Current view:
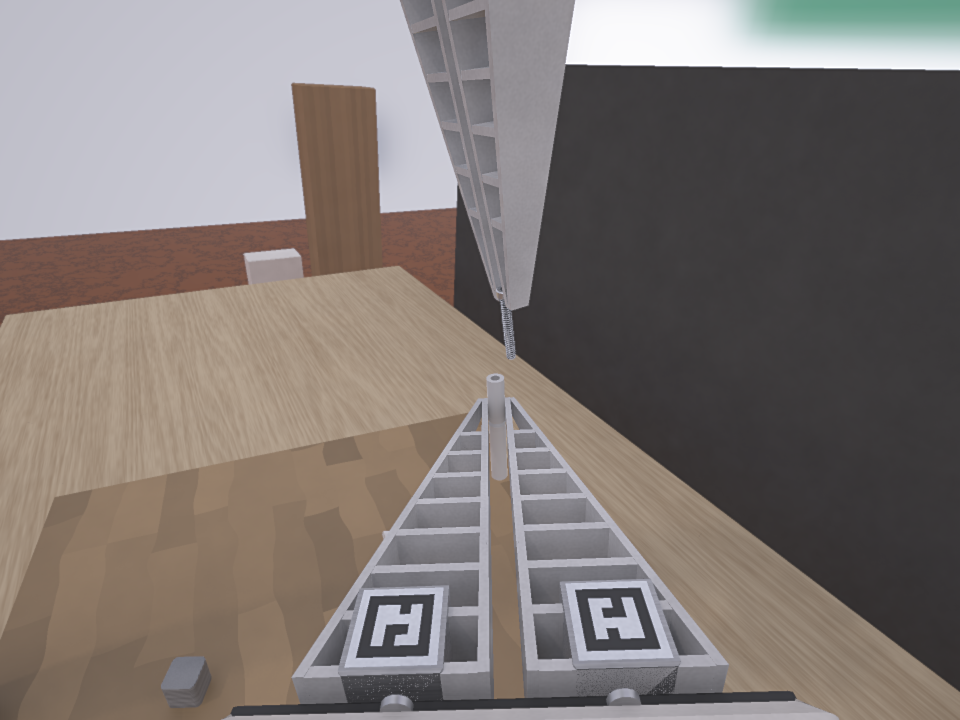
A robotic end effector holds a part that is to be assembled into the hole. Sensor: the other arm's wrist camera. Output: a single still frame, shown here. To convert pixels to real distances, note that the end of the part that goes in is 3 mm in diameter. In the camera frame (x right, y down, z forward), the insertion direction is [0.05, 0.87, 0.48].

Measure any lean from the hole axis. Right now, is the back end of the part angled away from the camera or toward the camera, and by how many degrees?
Toward the camera, 9 degrees
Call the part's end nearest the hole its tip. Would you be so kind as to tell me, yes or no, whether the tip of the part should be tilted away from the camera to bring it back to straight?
No
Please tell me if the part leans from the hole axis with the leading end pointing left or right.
right
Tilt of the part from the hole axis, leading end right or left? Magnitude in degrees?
4° right
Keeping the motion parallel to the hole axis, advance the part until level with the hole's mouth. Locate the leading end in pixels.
[511, 386]
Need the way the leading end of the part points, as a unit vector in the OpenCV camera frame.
[0.12, 0.78, 0.61]
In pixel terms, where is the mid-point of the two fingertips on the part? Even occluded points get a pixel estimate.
[510, 301]
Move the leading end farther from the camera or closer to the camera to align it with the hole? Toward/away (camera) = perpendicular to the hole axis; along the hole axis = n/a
farther
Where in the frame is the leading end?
[511, 357]
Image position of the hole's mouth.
[495, 378]
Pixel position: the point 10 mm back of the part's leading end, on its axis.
[508, 331]
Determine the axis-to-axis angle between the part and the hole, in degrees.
10
